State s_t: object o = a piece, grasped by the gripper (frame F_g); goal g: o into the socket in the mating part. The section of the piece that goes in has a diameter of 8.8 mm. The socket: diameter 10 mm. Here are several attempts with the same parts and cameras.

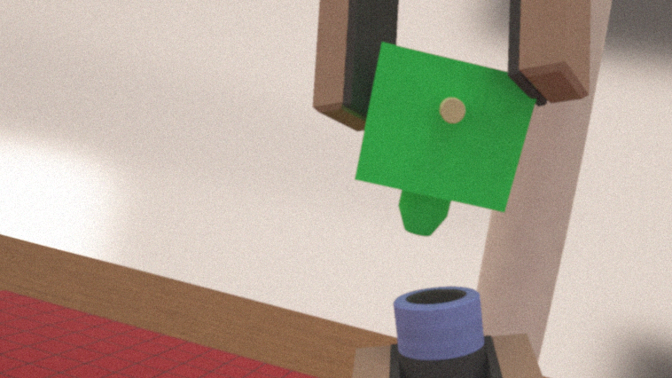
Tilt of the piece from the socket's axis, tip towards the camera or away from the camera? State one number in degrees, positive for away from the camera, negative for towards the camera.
8
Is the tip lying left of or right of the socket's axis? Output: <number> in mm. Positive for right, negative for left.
-2
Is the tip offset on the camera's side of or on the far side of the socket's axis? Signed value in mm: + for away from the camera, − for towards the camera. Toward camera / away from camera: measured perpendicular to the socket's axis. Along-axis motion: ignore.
1
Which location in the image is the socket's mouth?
x=436, y=296
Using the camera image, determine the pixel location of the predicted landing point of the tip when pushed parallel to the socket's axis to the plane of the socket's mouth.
x=424, y=295

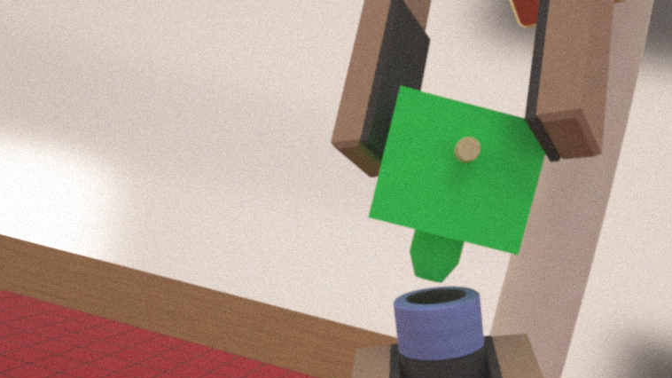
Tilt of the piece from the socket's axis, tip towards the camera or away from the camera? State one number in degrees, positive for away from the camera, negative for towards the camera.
-5
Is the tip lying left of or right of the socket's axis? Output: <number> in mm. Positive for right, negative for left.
-1
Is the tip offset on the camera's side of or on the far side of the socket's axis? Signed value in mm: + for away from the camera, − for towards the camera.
-2
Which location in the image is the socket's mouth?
x=436, y=296
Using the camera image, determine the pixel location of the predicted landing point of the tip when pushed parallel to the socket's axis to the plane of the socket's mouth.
x=430, y=299

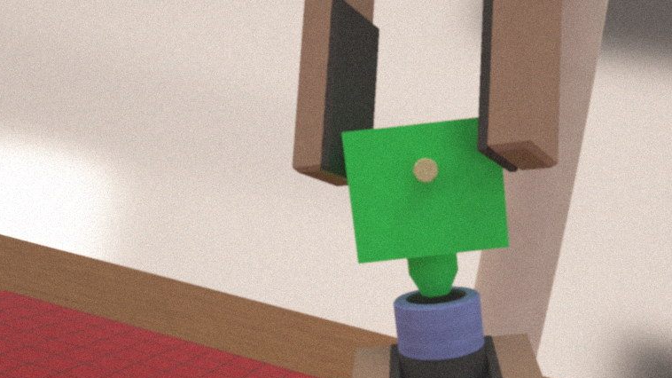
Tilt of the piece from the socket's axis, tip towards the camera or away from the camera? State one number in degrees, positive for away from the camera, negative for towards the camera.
0
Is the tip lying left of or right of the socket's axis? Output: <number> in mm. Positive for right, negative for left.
0
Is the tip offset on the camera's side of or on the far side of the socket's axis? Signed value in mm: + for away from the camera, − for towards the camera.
0
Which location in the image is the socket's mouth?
x=436, y=296
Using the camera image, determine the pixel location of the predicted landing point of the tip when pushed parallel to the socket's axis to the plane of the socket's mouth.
x=436, y=296

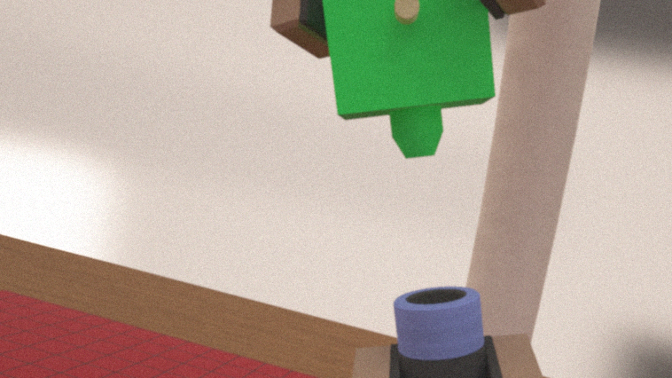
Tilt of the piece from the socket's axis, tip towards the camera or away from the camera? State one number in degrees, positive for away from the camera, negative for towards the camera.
0
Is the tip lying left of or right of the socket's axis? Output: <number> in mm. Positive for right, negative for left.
0
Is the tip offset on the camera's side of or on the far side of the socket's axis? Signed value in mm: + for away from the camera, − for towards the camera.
0
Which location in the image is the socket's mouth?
x=436, y=296
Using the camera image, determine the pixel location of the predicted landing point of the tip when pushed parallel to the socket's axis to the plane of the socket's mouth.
x=434, y=296

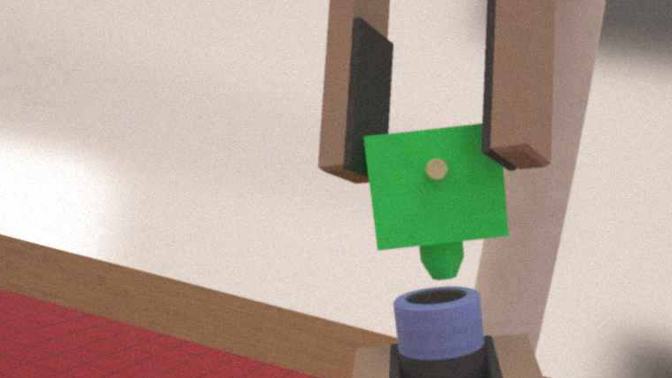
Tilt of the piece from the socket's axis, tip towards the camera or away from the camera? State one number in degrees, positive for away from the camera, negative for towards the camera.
0
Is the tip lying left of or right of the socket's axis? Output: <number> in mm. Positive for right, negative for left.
2
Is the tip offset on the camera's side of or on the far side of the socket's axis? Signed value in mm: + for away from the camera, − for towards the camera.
14
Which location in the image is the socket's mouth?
x=436, y=296
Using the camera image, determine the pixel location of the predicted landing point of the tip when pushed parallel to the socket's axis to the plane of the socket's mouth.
x=444, y=278

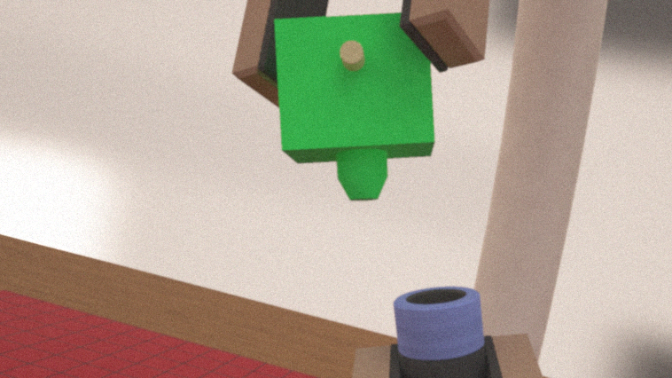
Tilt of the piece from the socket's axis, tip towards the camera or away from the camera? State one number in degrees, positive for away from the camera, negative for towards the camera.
-9
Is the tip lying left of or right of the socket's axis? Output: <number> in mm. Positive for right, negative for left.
-11
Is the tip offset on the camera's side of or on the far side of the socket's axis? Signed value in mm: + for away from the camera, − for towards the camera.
1
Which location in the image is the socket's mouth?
x=436, y=296
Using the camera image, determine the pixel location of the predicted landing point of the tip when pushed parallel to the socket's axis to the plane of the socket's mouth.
x=376, y=302

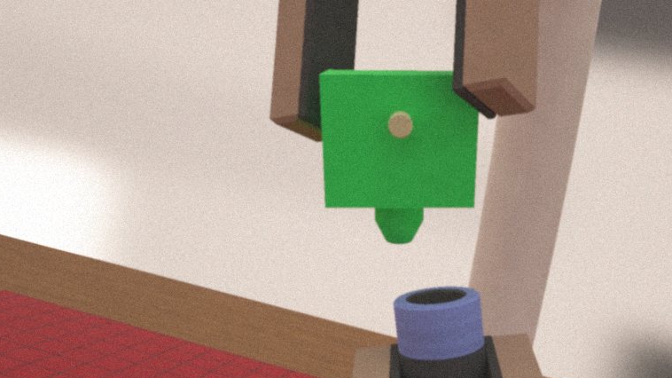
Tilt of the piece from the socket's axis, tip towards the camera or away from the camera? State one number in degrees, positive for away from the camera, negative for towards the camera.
11
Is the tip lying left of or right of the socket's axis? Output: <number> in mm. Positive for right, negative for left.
-5
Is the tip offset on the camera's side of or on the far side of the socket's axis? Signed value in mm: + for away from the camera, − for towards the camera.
4
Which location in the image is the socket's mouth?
x=436, y=296
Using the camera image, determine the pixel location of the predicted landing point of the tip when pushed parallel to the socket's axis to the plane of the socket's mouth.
x=405, y=294

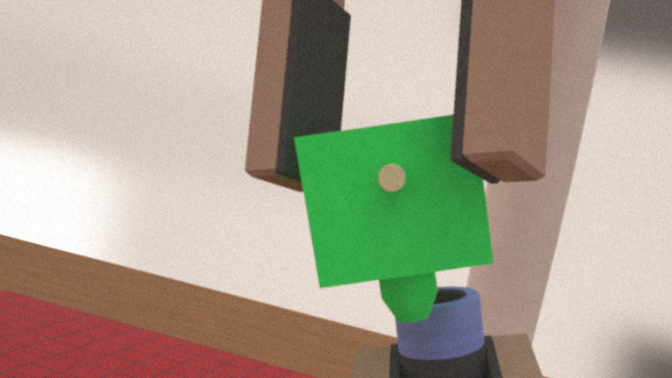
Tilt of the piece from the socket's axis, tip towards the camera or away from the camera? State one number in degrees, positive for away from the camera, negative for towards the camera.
-1
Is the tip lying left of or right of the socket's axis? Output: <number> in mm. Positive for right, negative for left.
-4
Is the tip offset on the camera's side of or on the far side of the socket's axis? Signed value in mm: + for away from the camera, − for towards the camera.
-13
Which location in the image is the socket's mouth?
x=436, y=296
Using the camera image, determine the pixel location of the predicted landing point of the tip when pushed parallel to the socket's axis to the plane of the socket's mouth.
x=413, y=319
